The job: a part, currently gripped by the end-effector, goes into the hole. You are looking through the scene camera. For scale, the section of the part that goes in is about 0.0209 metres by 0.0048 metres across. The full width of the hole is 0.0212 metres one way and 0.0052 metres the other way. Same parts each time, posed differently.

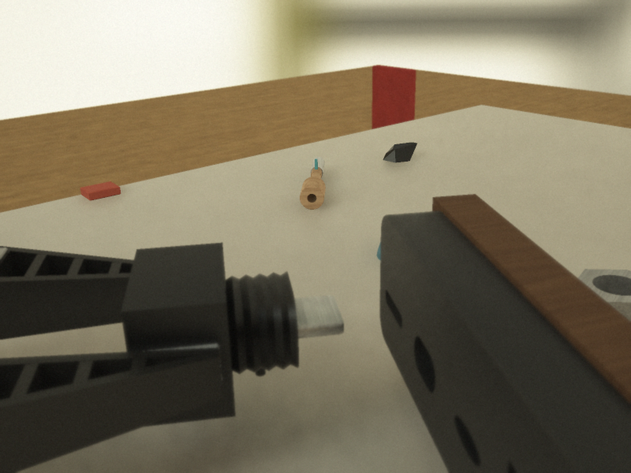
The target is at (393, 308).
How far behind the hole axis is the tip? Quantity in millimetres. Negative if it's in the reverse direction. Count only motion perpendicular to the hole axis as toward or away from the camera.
-0.1

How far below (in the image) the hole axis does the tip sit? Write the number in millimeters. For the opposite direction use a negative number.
-0.1

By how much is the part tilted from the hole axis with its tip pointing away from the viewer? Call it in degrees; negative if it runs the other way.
0

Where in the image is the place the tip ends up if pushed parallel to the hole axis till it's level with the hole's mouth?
(393, 308)

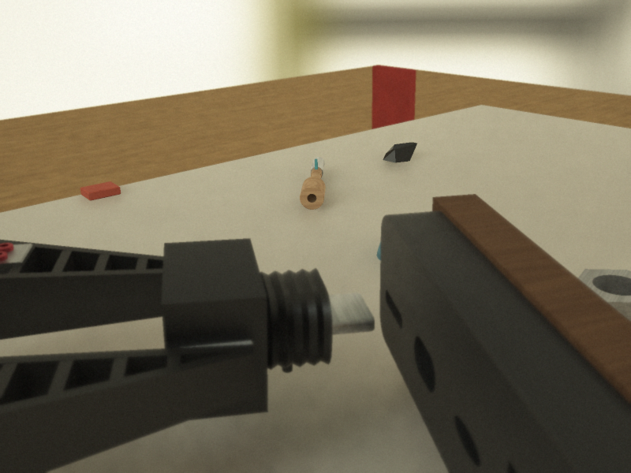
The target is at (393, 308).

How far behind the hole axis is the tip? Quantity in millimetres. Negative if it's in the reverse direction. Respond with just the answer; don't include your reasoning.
0.0

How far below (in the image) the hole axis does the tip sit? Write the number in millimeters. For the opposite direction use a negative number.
0.0

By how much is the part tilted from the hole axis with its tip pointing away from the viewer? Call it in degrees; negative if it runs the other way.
3

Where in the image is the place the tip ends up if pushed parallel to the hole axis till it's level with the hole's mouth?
(393, 308)

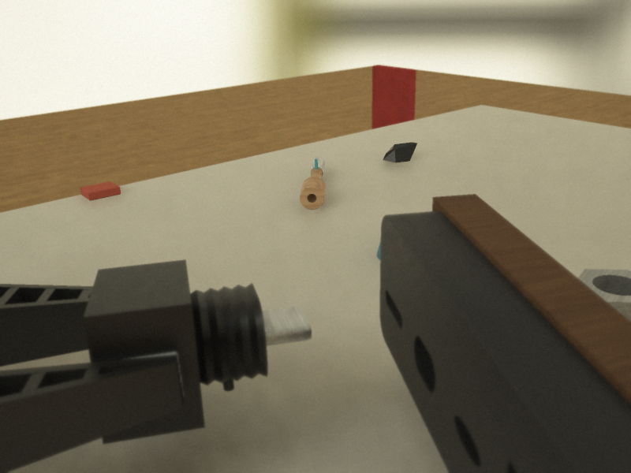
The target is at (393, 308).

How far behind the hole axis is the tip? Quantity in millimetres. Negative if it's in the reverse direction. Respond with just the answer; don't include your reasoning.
0.9

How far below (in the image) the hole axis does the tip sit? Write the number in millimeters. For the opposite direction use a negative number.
1.6

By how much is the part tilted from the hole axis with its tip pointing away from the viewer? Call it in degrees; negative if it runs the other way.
4

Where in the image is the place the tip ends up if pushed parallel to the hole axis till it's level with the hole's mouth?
(393, 313)

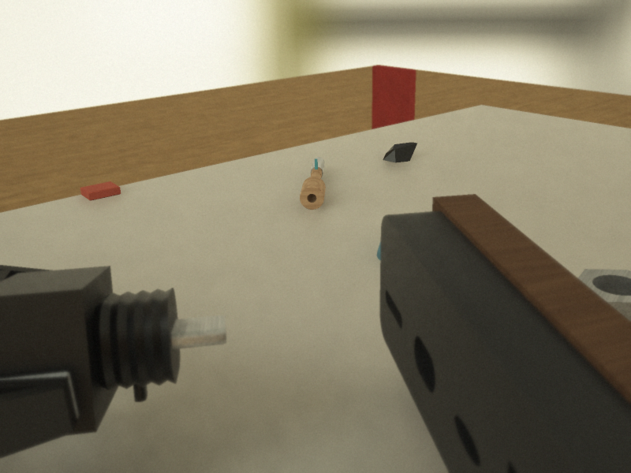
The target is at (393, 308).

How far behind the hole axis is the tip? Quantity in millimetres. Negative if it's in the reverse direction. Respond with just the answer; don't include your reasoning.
-12.1

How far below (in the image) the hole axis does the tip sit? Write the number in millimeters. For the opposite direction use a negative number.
1.3

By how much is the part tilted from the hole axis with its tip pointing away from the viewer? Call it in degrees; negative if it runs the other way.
0

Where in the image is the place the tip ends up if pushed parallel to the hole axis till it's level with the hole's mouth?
(403, 311)

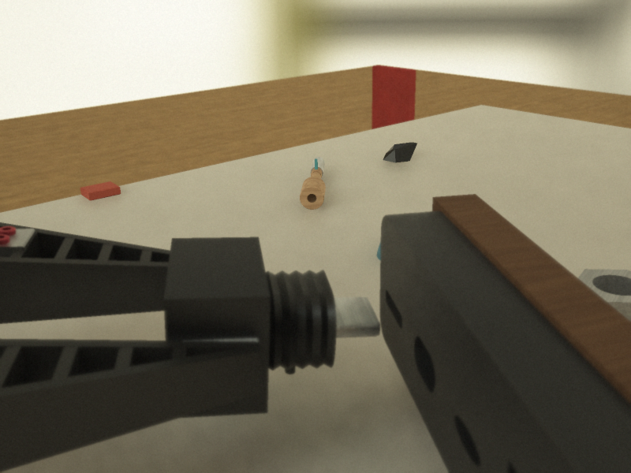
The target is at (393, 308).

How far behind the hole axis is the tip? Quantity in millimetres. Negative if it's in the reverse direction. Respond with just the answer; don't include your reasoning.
-3.1

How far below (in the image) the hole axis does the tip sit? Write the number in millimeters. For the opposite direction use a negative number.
1.6

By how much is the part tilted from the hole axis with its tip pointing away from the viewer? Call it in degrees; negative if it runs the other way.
2

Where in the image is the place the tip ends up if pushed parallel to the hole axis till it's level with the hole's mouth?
(396, 313)

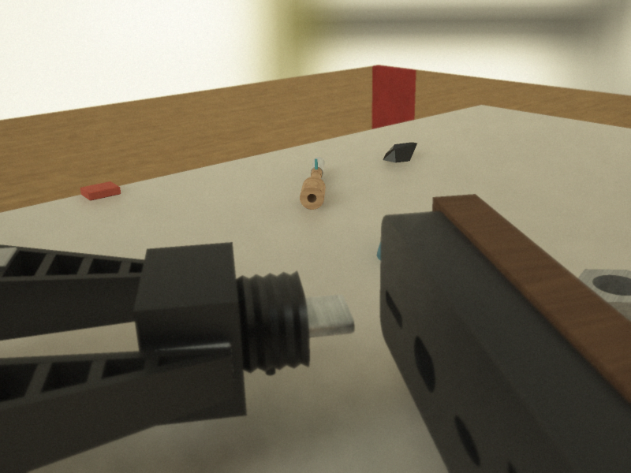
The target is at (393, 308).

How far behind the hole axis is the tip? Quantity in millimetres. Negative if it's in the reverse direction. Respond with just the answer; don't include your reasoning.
0.0

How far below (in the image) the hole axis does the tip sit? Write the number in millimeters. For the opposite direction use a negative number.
0.0

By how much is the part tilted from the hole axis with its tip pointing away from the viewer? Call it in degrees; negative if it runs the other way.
0

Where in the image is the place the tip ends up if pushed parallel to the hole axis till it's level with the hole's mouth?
(393, 308)

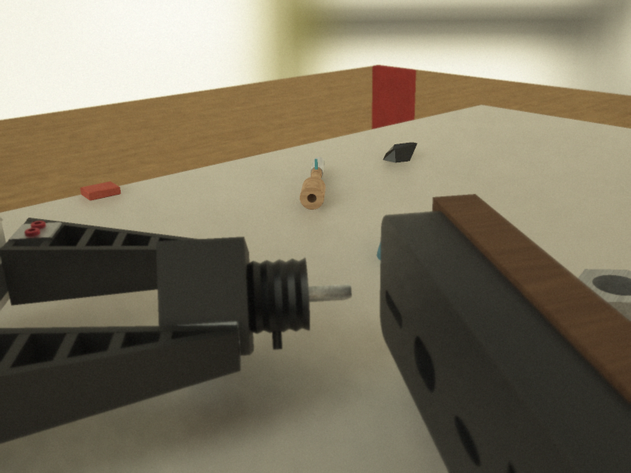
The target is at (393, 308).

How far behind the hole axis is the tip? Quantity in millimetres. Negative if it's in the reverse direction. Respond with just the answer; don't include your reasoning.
21.7

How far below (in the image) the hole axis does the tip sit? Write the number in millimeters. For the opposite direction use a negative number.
-7.1

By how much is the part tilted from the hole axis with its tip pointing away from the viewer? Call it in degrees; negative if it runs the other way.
-3

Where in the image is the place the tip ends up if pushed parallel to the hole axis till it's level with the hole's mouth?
(377, 289)
